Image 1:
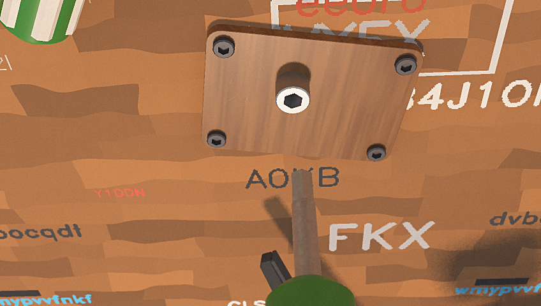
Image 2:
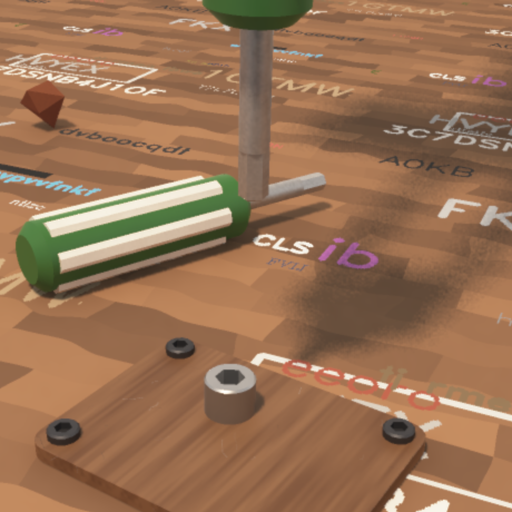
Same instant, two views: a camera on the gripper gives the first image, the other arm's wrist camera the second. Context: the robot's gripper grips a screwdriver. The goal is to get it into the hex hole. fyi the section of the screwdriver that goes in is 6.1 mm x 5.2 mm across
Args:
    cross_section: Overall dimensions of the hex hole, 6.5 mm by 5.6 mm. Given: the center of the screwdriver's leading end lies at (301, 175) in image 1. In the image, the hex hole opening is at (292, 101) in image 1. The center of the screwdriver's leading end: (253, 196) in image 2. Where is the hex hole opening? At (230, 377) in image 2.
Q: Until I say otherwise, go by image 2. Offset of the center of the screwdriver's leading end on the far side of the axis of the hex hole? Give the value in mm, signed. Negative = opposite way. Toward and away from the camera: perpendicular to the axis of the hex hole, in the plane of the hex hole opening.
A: 6.0

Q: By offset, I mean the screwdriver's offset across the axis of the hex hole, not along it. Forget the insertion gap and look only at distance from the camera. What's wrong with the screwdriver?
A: Too far from the camera.

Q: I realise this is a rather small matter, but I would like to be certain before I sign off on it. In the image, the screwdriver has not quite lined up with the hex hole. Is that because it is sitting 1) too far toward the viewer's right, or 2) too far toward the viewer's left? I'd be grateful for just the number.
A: 1

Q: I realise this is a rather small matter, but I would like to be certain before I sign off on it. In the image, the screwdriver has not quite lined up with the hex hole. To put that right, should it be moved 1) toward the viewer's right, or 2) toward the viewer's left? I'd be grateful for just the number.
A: 2

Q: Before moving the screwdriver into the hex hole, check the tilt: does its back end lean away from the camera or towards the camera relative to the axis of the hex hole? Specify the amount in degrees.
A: towards, 2°

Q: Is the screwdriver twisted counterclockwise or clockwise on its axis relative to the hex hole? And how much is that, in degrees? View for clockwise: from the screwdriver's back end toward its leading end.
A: counterclockwise, 7°

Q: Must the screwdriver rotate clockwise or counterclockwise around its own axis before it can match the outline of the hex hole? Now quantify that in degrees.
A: clockwise, 7°
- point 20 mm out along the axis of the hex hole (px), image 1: (294, 145)
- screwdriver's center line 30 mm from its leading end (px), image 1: (307, 274)
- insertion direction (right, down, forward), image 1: [0.00, -0.70, 0.71]
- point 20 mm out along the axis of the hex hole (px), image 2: (231, 293)
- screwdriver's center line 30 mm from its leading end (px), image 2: (256, 45)
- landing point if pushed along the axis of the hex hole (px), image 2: (249, 361)
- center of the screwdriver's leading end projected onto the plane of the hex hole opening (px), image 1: (296, 82)
